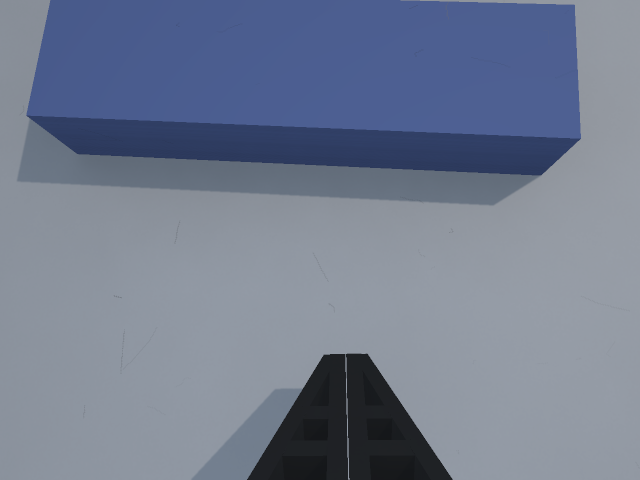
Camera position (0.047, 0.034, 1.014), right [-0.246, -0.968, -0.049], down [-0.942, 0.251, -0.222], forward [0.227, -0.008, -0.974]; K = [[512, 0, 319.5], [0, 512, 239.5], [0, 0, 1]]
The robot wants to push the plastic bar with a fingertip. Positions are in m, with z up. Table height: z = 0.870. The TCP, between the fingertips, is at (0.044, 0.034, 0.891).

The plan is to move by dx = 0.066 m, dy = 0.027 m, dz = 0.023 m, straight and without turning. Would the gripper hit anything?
No.

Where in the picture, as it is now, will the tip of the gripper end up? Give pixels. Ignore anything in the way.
(151, 102)

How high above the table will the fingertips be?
0.044 m

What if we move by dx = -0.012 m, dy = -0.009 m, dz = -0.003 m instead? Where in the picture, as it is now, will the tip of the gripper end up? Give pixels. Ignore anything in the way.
(397, 412)
